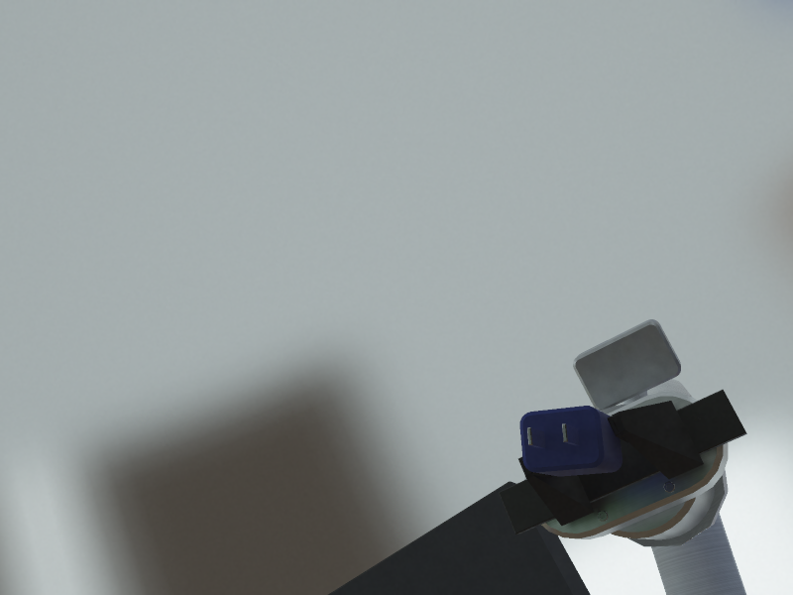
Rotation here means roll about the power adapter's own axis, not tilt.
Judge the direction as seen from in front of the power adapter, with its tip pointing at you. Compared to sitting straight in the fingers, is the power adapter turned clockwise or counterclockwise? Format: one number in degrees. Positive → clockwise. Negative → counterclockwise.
19
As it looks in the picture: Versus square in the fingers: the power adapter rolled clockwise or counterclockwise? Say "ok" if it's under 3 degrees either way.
Clockwise
